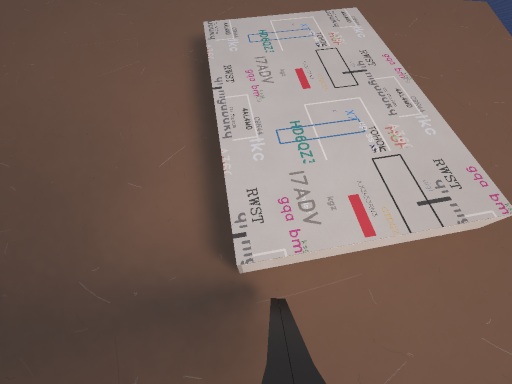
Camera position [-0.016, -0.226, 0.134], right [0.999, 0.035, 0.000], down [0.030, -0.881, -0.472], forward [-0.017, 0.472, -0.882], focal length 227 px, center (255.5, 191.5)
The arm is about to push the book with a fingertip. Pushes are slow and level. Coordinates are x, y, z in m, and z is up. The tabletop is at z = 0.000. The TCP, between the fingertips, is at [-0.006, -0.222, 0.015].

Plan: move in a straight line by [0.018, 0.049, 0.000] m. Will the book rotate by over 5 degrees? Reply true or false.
false

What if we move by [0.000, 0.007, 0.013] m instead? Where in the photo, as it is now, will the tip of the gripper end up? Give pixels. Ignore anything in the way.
[279, 286]

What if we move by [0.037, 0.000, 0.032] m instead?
[394, 305]

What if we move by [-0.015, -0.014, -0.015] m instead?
[245, 336]

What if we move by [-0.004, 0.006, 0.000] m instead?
[269, 290]
